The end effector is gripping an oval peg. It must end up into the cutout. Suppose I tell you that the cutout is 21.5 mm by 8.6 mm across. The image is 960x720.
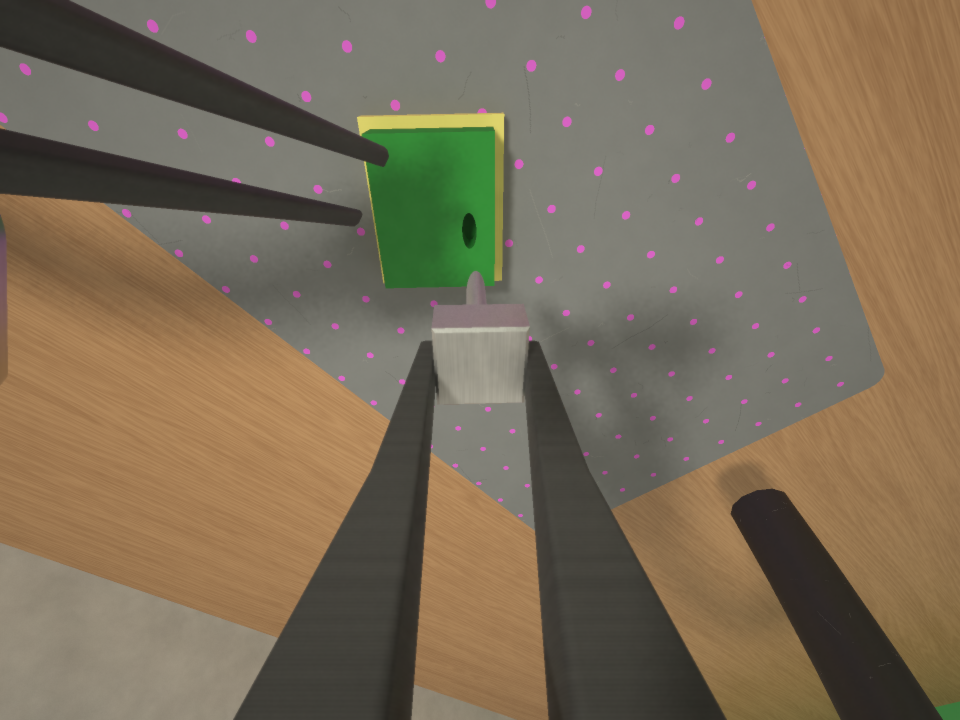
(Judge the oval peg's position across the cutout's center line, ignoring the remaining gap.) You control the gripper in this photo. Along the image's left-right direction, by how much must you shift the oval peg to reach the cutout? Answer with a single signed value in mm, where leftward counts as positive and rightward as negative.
+3.3 mm
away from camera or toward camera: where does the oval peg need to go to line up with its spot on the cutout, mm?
away from camera, 1.3 mm
